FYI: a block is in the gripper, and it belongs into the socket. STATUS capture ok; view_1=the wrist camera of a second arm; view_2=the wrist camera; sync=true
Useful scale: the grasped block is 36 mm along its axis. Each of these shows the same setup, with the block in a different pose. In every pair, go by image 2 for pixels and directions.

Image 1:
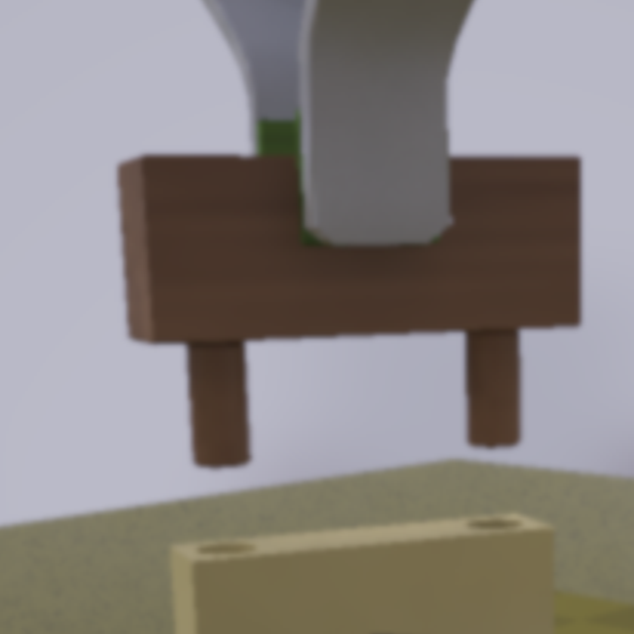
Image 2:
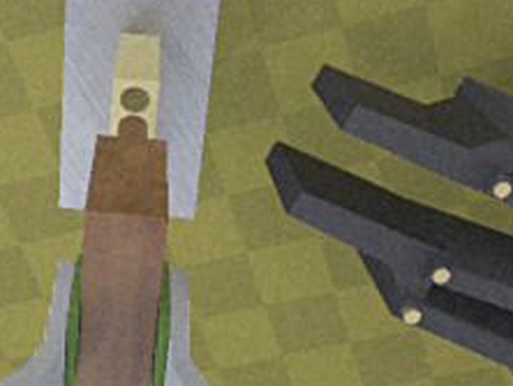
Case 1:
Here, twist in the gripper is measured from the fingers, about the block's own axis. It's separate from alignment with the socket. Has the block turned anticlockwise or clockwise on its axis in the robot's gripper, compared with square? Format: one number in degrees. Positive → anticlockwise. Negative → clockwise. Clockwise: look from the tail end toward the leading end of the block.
0
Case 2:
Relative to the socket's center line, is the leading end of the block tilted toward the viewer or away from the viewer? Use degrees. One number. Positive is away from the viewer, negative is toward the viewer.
0
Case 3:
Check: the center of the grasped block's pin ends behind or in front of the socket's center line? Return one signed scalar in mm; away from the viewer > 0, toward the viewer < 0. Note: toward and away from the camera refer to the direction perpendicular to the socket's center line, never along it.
0.0
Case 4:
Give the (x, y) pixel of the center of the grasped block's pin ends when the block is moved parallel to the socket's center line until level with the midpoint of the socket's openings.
(130, 159)

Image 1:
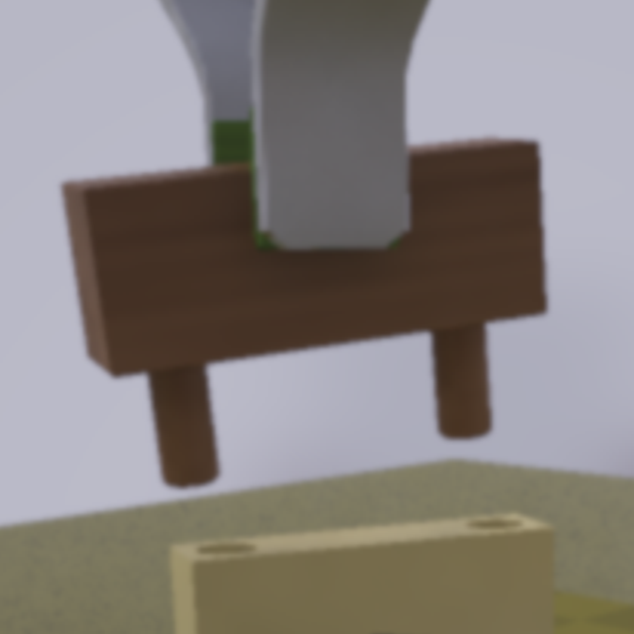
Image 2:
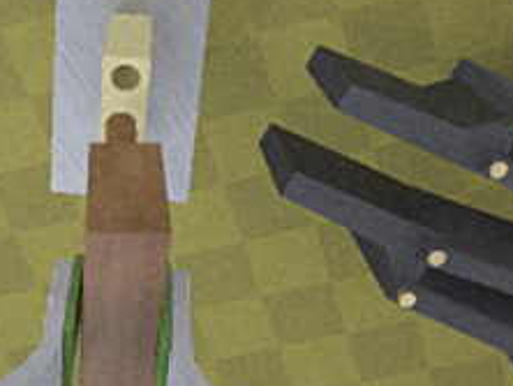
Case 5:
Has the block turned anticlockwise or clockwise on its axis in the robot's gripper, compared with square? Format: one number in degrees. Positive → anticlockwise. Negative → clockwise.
0
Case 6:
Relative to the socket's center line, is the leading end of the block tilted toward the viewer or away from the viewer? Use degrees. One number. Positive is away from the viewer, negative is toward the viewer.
-5
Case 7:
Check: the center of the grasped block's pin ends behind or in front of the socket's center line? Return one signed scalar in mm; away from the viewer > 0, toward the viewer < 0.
3.9
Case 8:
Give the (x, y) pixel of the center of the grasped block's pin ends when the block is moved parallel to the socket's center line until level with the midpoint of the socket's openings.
(119, 152)

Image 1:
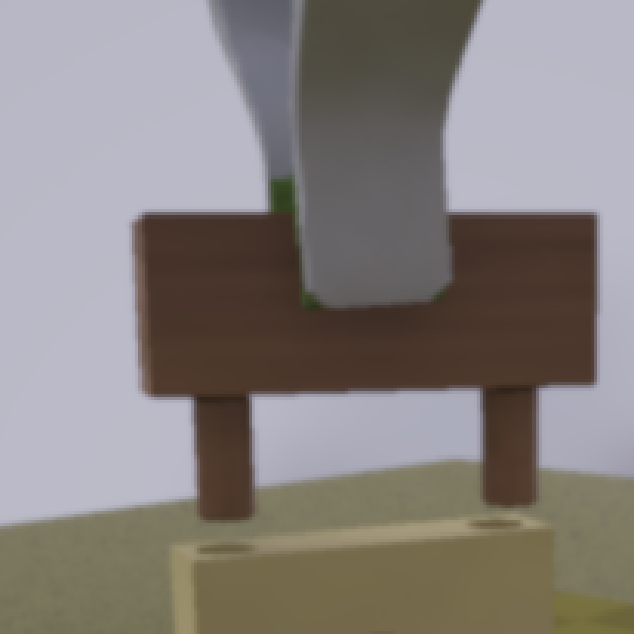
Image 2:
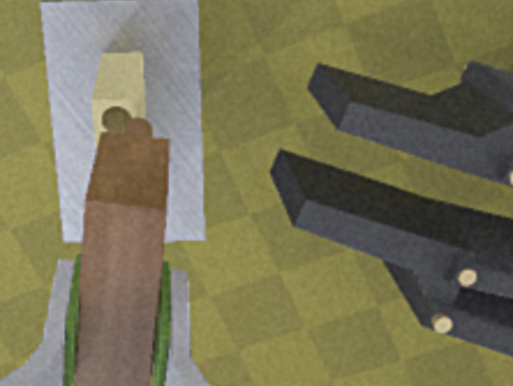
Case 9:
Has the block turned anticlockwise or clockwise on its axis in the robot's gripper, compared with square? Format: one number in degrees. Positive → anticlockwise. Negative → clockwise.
0
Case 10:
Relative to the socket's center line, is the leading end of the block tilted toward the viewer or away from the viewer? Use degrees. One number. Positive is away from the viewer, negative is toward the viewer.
1
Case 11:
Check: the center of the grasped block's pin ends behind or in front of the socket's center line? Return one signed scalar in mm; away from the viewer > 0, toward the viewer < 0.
-0.3
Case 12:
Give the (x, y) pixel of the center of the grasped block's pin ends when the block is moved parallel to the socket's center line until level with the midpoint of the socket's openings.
(133, 184)

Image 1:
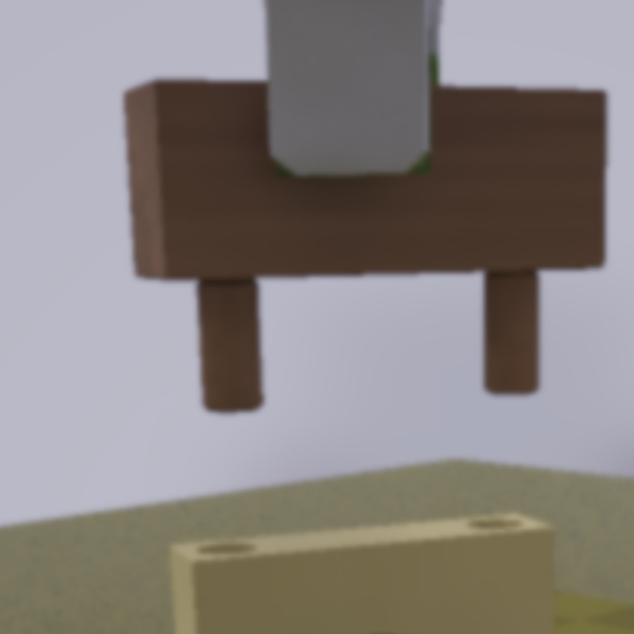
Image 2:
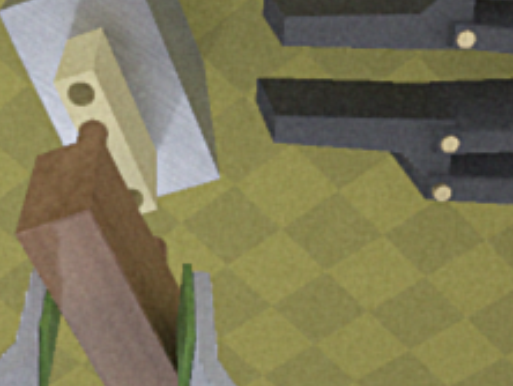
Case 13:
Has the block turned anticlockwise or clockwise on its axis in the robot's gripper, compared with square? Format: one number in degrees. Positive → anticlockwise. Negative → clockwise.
27
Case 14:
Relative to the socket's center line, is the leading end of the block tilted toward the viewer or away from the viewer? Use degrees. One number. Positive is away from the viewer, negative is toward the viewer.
1
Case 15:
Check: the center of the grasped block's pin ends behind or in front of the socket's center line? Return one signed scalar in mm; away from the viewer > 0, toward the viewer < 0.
-2.8
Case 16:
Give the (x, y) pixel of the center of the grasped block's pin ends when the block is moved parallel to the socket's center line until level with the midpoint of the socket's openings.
(128, 141)
